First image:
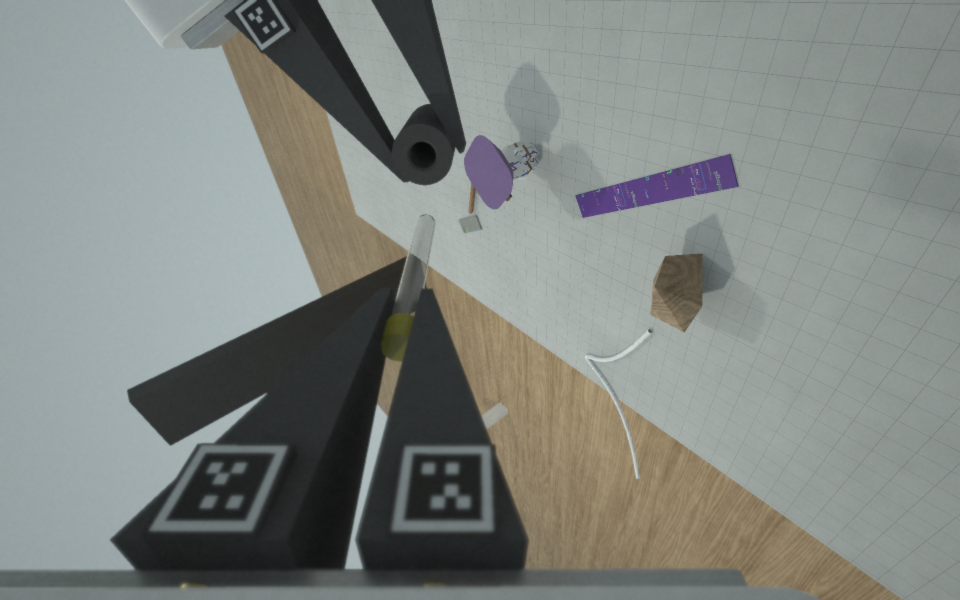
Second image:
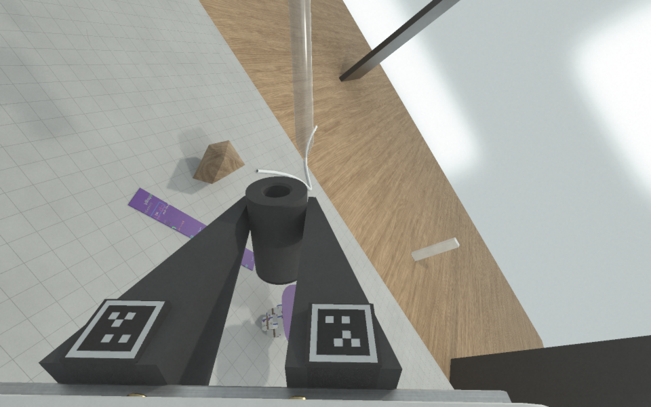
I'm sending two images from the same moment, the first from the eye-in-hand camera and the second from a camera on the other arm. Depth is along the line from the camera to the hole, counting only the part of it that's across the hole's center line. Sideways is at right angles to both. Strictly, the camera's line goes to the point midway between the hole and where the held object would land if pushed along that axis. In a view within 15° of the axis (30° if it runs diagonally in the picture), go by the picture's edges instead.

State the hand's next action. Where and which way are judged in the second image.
Move the grasped object 14.5 mm left and 22.9 mm toward the camera. Then slide it straight in.
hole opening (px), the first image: (422, 155)
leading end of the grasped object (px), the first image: (427, 216)
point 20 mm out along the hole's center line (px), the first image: (416, 169)
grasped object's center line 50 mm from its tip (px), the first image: (416, 267)
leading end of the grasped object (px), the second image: (305, 157)
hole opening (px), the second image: (276, 189)
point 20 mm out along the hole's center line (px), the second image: (273, 147)
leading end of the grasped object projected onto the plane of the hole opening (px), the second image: (305, 167)
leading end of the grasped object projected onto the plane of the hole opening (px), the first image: (429, 211)

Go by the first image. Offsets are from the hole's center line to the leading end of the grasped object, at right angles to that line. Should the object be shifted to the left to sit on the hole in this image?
Yes

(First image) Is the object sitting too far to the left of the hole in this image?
No

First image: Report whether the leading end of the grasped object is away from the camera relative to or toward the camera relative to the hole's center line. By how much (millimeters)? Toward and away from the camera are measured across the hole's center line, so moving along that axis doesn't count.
away, 24.7 mm
